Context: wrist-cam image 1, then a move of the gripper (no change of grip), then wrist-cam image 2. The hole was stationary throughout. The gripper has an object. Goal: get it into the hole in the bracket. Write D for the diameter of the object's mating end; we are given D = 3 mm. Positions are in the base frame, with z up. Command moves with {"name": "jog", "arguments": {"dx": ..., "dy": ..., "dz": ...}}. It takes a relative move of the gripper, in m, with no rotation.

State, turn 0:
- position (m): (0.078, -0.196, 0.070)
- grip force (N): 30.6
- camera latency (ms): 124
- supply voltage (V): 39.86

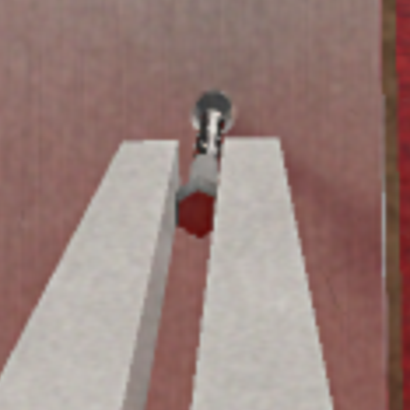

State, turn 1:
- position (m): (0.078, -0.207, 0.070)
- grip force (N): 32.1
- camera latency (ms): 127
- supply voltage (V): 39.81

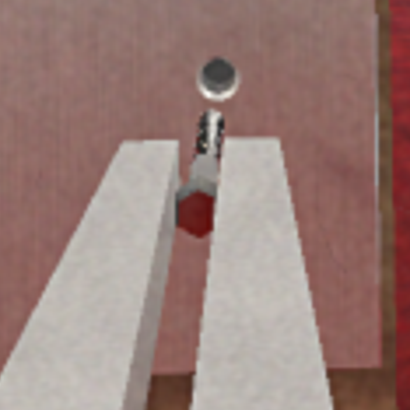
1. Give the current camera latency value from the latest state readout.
127 ms
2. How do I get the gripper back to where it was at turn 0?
{"name": "jog", "arguments": {"dx": 0.000, "dy": 0.011, "dz": 0.000}}
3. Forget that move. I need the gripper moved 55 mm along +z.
{"name": "jog", "arguments": {"dx": 0.000, "dy": 0.000, "dz": 0.055}}
